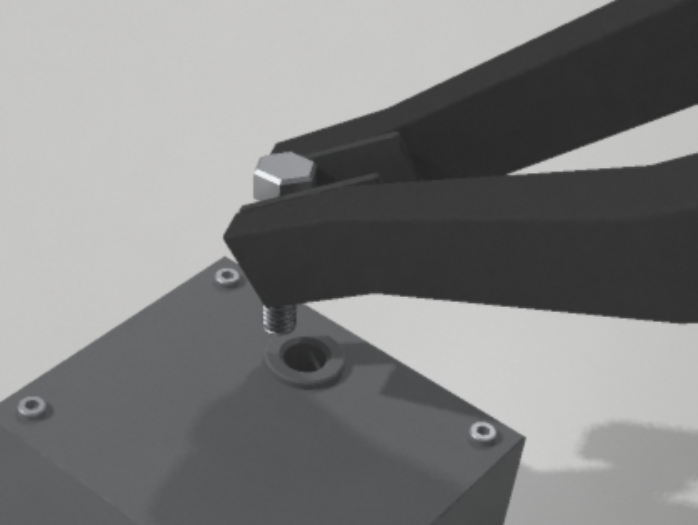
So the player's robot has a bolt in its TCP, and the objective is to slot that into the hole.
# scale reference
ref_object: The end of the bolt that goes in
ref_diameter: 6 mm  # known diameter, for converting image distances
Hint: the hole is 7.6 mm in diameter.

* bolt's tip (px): (278,326)
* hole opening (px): (305,354)
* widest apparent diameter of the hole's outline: 43 px
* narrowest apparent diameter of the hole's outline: 29 px
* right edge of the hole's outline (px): (327,356)
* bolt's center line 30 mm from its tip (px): (285,171)
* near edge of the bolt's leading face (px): (277,336)
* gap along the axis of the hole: 5 mm
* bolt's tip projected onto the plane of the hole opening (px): (277,347)
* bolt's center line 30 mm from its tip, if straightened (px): (292,183)
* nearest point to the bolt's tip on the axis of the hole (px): (307,333)
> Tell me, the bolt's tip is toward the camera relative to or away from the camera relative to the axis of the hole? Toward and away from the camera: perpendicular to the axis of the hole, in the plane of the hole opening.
away
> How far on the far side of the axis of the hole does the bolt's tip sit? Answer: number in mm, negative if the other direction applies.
1
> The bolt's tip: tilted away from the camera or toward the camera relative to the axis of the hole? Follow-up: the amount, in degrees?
toward, 6 deg
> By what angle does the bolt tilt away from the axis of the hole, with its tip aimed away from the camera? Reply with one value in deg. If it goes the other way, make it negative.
-6
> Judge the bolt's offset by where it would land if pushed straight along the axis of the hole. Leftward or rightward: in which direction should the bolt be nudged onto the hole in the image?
Rightward
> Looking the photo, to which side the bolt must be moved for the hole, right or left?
Right
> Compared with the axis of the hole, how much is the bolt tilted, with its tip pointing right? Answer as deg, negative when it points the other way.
2
